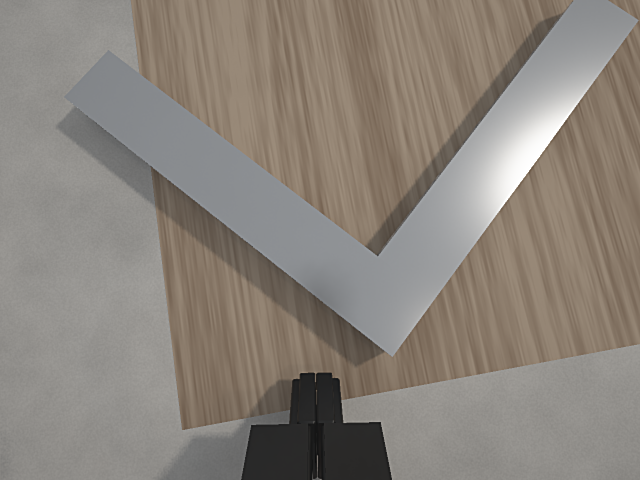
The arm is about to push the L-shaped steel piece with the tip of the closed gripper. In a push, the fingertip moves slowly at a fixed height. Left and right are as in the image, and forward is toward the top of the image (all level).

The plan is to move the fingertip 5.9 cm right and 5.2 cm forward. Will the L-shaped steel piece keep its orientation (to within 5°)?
No
